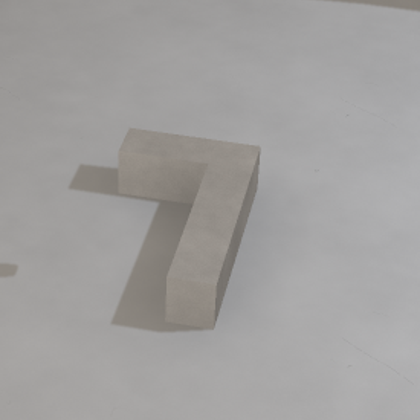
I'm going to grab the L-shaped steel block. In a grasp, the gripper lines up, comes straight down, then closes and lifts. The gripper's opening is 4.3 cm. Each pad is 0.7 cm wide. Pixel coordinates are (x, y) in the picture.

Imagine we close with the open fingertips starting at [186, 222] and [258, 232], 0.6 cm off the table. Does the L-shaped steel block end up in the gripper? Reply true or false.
true
